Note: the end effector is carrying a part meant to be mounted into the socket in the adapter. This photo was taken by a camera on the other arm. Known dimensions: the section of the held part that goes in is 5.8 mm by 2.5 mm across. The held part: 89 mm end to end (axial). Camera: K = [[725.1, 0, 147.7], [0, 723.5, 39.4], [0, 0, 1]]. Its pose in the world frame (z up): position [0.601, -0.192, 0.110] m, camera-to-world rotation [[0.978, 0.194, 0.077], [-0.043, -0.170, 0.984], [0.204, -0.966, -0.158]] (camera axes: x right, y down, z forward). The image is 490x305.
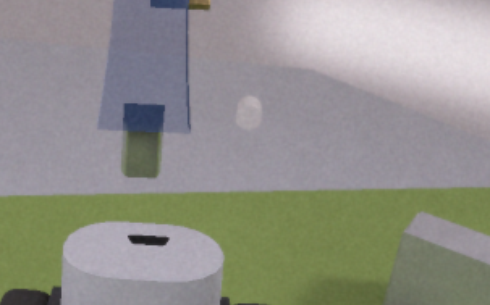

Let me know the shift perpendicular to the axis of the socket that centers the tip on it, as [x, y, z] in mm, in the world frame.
[2.0, 5.6, 0.4]
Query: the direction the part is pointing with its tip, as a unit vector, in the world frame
[0.15, 0.02, -0.99]
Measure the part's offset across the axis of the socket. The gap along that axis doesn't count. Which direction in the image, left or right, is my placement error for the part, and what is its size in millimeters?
Left, 1.7 mm
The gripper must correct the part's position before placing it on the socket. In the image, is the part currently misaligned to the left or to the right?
To the left
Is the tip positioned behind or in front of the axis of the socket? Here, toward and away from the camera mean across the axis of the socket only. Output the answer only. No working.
In front
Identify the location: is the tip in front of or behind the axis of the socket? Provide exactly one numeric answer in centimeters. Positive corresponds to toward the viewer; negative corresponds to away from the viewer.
0.57
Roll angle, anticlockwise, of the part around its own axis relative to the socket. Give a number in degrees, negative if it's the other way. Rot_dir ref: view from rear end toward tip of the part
3
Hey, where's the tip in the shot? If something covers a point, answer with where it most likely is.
x=140, y=174
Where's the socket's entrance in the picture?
x=148, y=240
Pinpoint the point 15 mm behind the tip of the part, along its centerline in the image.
x=146, y=72
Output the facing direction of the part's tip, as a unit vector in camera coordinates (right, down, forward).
[-0.06, 0.98, 0.19]
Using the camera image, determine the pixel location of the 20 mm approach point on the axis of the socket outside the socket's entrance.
x=156, y=115
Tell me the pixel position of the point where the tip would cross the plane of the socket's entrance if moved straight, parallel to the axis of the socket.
x=136, y=257
